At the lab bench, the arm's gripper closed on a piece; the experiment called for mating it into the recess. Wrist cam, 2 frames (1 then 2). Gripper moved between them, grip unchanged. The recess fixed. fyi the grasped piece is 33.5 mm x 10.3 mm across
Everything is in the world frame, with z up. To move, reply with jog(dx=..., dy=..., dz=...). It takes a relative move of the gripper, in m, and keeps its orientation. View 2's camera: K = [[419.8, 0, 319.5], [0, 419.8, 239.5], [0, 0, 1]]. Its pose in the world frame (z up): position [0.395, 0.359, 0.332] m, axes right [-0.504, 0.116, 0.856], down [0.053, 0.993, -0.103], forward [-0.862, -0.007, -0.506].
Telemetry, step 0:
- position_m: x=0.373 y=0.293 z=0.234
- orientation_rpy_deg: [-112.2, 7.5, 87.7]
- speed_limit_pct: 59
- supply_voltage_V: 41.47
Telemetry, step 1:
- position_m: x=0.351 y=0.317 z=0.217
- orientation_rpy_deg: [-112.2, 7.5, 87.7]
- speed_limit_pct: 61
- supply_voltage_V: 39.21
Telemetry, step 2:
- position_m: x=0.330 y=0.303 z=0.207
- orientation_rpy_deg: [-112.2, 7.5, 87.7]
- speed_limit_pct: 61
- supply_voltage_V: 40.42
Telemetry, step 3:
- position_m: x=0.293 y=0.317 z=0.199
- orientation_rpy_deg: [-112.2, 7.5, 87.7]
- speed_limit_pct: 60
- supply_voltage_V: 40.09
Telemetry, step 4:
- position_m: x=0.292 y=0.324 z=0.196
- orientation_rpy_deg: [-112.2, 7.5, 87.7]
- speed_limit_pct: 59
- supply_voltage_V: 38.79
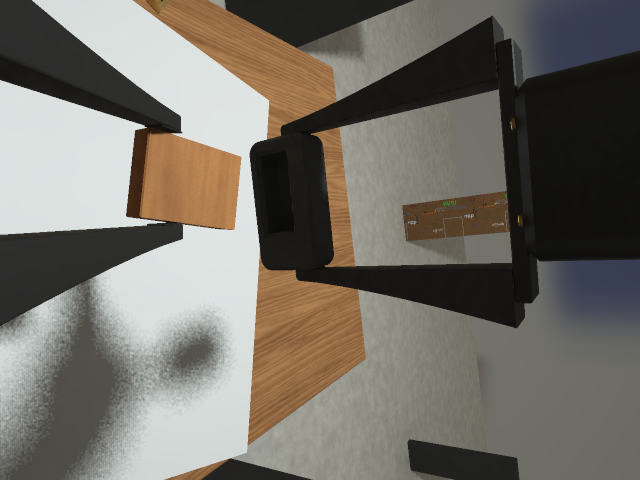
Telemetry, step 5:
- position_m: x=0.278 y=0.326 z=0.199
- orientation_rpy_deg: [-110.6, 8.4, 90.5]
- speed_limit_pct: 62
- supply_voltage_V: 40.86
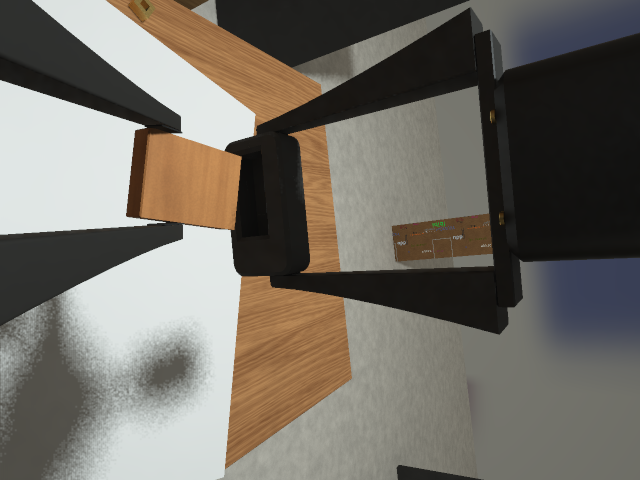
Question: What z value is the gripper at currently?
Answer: 0.199 m
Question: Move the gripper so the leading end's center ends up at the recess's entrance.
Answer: jog(dx=-0.013, dy=0.000, dz=-0.001)
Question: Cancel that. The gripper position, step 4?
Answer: x=0.292 y=0.324 z=0.196
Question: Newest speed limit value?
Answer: 62%
